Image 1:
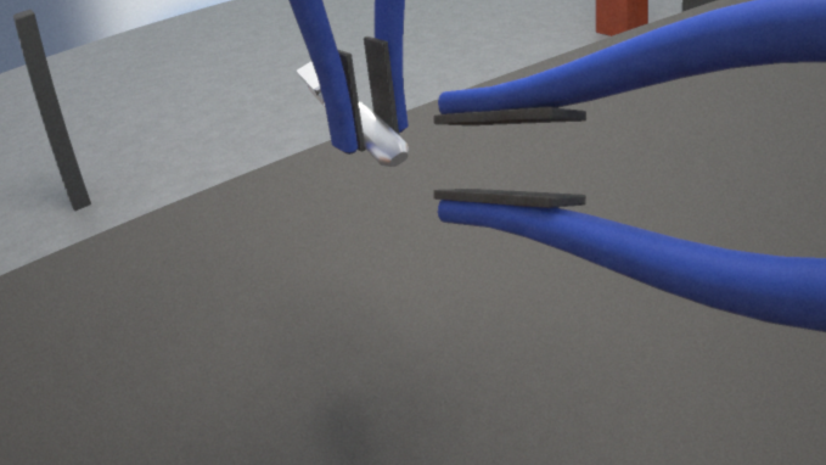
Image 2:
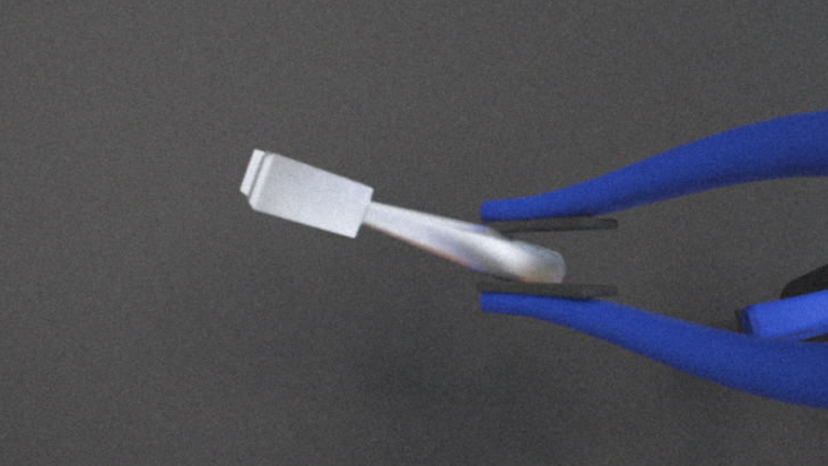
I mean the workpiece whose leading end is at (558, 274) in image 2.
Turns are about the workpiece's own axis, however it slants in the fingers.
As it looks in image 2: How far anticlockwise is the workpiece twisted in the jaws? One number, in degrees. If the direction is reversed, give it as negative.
-19
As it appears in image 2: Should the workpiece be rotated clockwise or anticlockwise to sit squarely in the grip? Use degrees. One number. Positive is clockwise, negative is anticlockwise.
-19
